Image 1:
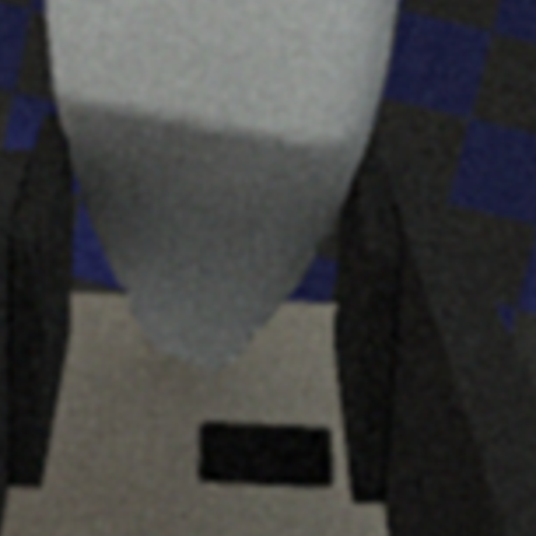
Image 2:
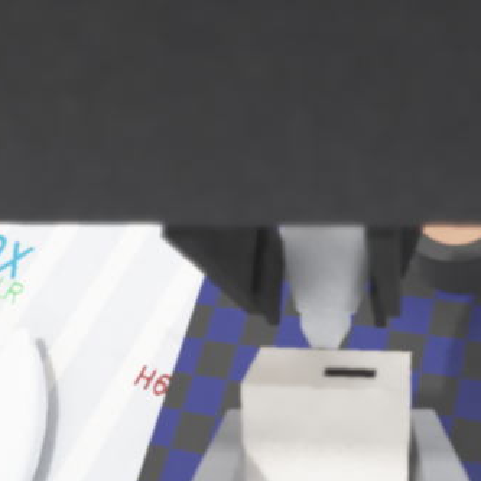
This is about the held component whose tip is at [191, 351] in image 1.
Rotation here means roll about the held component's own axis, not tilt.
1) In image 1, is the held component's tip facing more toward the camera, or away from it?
away
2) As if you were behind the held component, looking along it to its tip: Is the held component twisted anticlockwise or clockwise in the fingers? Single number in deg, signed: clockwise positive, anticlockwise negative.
+22
